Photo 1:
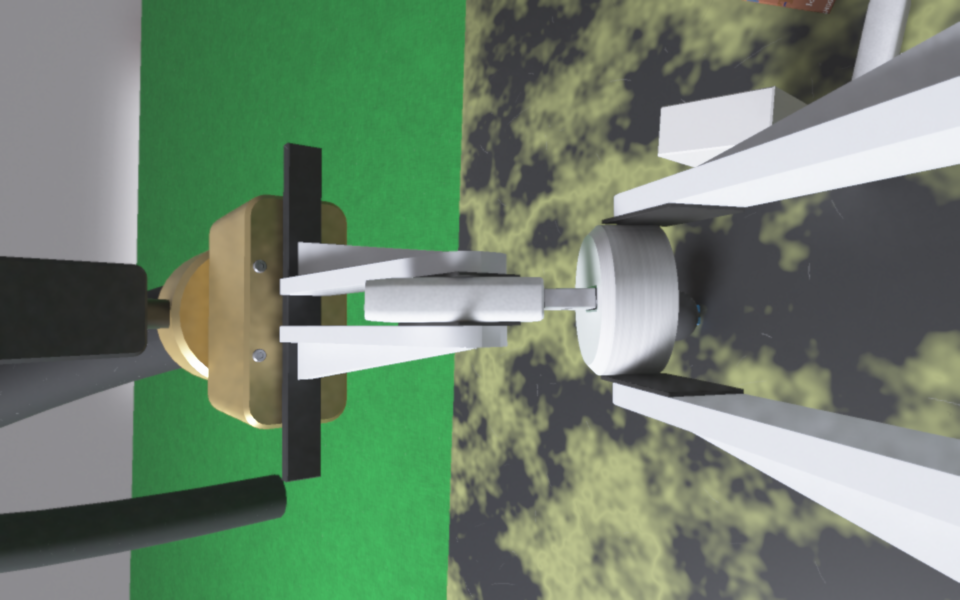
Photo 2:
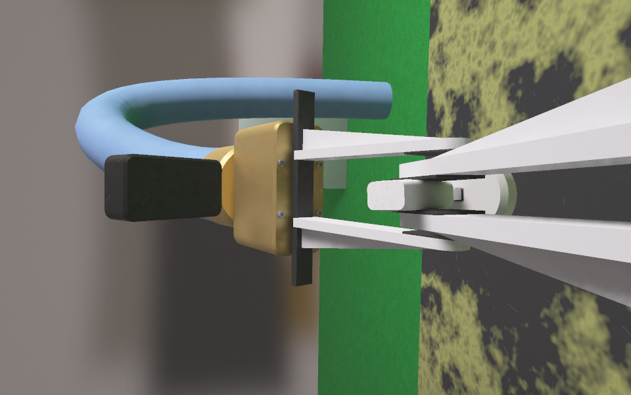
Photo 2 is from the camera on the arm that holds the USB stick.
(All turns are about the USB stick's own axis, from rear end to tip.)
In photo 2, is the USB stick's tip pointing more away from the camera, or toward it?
away
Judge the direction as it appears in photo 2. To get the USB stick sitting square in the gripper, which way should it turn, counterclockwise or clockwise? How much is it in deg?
1.2° clockwise
